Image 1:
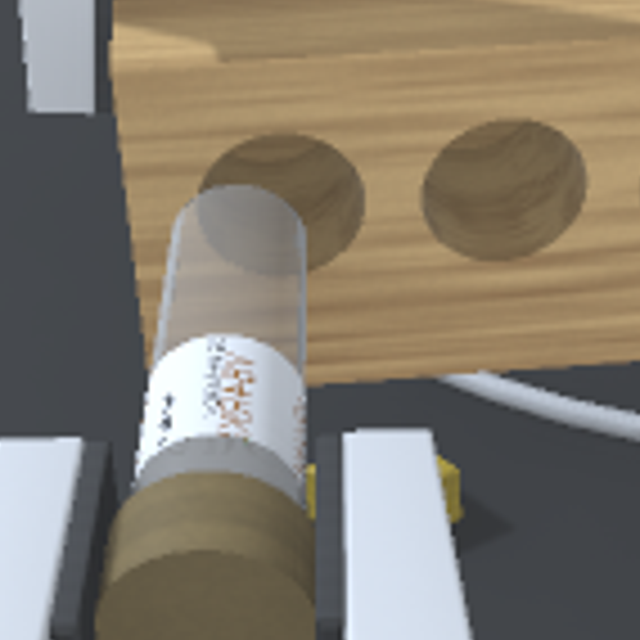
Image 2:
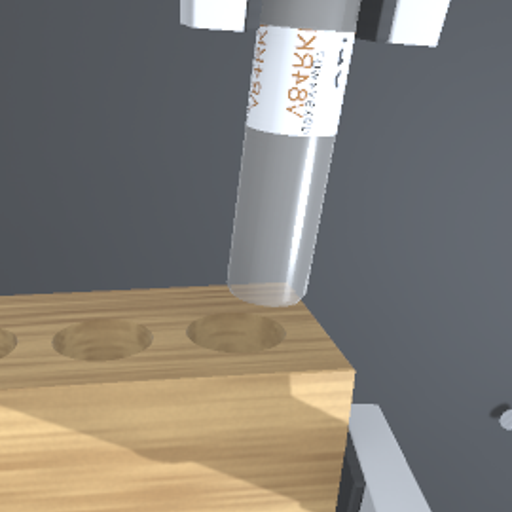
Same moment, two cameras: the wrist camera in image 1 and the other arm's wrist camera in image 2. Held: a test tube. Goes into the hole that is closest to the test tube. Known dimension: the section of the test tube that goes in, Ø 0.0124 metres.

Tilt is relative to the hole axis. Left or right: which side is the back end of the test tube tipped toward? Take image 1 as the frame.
Left
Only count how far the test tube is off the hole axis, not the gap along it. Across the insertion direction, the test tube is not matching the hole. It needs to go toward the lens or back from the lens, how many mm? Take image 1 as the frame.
Back from the lens, 1.7 mm.
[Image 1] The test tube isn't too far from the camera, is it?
No, it isn't.
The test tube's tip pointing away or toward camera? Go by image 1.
away
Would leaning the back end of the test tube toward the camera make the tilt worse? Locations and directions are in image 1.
Yes
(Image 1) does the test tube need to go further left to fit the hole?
no
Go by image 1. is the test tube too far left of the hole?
yes
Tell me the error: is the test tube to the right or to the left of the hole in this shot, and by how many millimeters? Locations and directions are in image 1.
To the left, 4.1 millimeters
